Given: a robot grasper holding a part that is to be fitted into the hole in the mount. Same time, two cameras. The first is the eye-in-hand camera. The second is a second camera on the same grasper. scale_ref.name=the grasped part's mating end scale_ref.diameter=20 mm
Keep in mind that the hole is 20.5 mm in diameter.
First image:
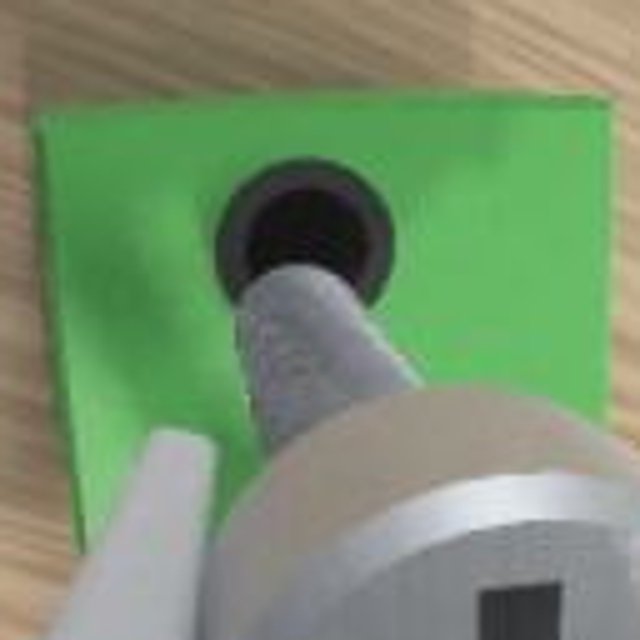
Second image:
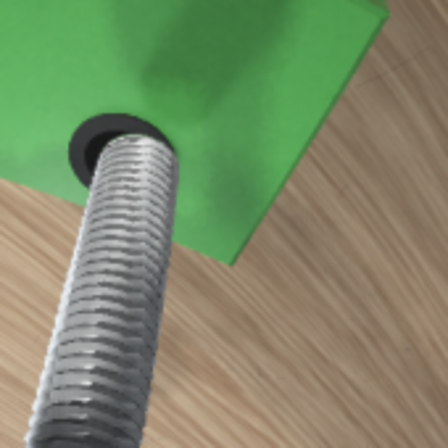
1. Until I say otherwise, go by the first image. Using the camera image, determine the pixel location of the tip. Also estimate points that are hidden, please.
(297, 326)
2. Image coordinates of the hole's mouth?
(307, 249)
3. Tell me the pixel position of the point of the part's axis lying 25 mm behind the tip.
(319, 370)
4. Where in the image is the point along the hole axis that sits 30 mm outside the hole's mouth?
(356, 282)
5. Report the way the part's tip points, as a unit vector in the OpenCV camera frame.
[-0.13, -0.41, 0.90]
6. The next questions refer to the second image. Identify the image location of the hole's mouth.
(121, 162)
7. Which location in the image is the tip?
(139, 165)
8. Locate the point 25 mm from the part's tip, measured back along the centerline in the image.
(126, 231)
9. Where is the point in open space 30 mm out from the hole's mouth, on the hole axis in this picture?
(92, 231)
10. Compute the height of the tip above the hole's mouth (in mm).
11.8
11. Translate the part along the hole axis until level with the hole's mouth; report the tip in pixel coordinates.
(148, 141)
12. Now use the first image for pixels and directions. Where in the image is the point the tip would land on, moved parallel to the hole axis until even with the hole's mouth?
(281, 311)
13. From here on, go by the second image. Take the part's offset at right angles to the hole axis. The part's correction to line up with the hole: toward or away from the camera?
Away
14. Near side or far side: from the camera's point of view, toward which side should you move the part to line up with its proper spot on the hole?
Far side
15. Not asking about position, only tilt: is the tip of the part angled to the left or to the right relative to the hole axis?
left
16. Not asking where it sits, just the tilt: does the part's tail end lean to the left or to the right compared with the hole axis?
right
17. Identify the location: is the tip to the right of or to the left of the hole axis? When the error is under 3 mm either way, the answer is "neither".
right
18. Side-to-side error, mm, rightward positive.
4.5 mm
